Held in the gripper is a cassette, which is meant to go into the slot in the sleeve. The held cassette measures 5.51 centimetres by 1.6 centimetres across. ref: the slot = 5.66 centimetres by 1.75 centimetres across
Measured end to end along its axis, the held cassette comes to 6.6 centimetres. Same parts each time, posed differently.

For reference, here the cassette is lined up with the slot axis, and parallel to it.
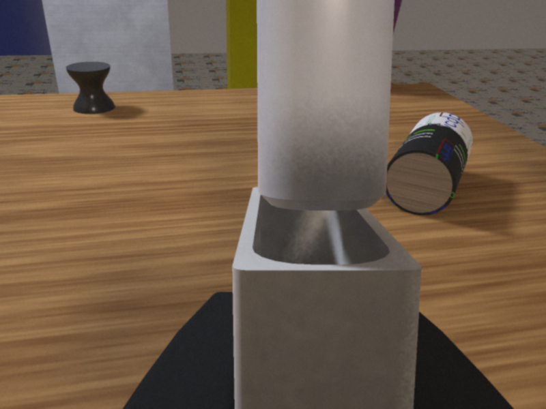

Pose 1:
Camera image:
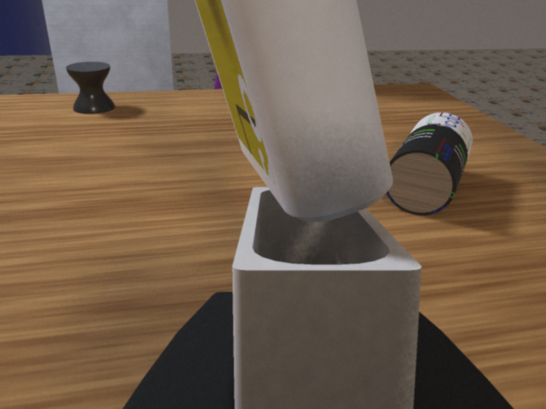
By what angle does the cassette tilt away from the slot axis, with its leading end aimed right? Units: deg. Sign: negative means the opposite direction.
+15
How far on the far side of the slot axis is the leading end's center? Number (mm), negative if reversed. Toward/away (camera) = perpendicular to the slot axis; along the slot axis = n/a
+7.5
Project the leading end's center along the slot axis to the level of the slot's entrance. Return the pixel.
(301, 205)
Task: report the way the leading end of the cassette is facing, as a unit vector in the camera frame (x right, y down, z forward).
[0.27, 0.90, 0.35]
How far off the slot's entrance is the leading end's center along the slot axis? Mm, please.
7.0 mm

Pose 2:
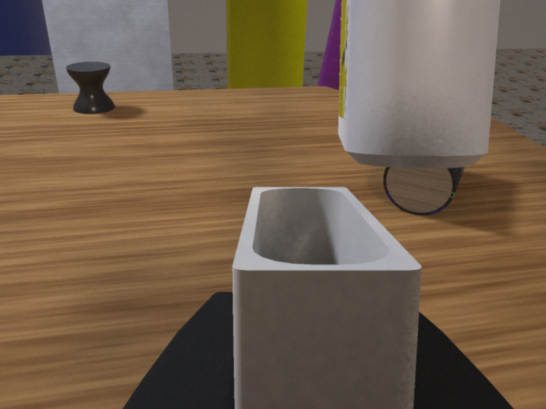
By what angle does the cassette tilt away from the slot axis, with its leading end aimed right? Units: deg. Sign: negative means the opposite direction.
0
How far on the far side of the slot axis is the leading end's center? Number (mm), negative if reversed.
-1.7
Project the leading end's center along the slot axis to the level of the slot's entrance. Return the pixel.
(387, 218)
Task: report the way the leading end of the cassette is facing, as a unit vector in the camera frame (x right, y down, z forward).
[0.00, 0.98, 0.19]
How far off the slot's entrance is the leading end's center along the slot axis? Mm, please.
11.3 mm

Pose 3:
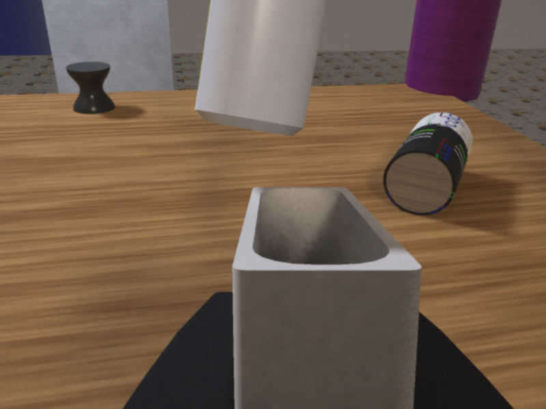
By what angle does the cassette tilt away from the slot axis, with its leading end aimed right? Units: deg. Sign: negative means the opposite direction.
-10
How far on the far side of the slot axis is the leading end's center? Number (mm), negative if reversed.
+11.5
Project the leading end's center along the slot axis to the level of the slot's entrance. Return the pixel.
(237, 201)
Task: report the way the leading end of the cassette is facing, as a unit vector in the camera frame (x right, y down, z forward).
[-0.17, 0.97, 0.16]
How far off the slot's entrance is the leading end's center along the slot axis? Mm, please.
14.7 mm
